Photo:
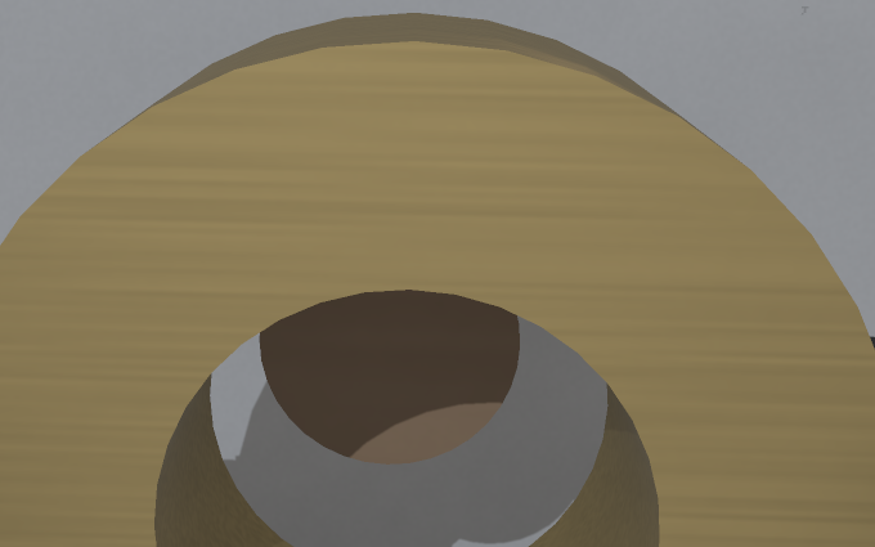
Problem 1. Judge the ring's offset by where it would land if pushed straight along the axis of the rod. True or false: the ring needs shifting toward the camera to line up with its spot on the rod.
True

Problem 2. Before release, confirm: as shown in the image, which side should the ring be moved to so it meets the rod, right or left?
Left

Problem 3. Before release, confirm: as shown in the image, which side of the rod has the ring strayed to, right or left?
Right

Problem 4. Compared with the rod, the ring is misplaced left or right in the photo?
Right
